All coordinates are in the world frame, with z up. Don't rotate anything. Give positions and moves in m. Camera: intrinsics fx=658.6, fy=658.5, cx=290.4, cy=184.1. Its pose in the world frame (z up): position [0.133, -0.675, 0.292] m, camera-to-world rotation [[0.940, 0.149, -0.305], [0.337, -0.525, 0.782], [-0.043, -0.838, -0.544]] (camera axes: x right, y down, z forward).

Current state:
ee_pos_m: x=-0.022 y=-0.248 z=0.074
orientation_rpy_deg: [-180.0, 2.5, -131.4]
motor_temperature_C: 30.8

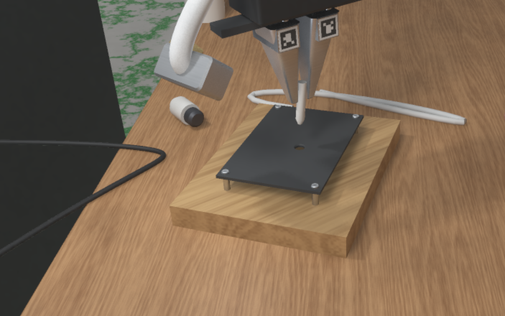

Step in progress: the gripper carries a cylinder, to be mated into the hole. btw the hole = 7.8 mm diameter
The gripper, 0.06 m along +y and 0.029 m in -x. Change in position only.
x=-0.029 y=0.060 z=0.000
